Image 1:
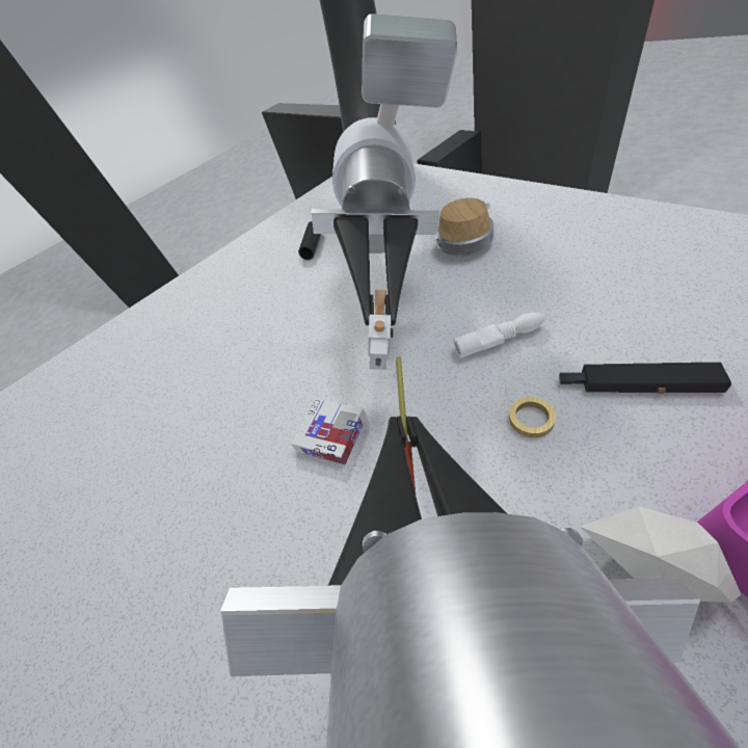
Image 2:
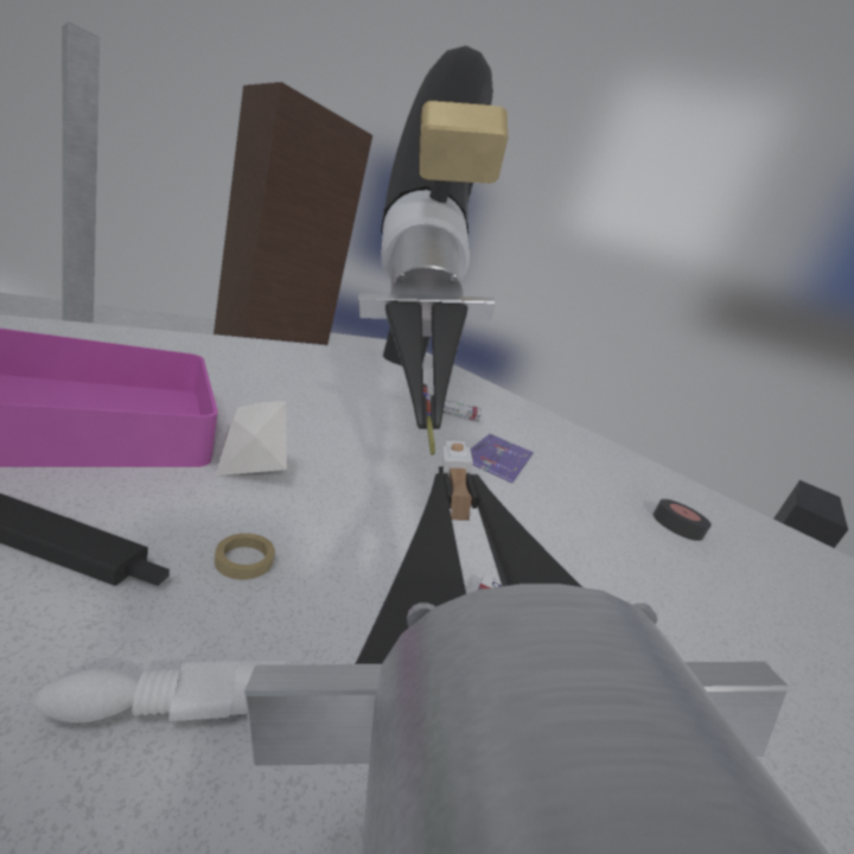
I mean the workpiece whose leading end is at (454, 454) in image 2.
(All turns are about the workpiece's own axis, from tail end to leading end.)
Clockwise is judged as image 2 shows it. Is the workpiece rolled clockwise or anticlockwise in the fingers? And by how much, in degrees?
0°
